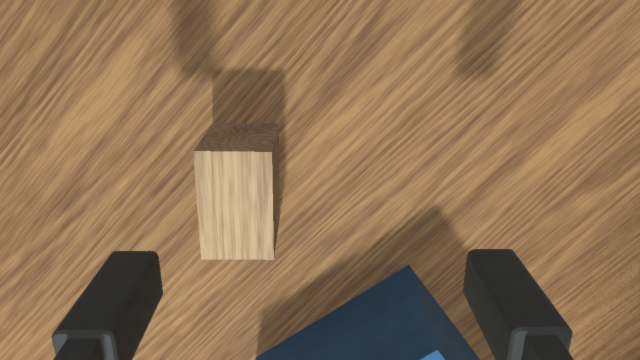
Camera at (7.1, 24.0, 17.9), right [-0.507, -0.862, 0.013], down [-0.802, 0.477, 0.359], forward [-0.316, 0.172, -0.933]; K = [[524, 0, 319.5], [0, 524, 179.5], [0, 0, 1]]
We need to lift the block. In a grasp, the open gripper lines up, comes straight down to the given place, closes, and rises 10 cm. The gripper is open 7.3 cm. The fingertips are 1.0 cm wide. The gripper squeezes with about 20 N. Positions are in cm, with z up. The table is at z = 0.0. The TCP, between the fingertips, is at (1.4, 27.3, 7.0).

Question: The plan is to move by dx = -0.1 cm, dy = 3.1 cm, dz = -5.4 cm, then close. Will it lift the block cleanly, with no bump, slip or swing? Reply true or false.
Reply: true

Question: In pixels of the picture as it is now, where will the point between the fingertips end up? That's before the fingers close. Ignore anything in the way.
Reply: (238, 232)

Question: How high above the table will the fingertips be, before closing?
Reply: 1.6 cm
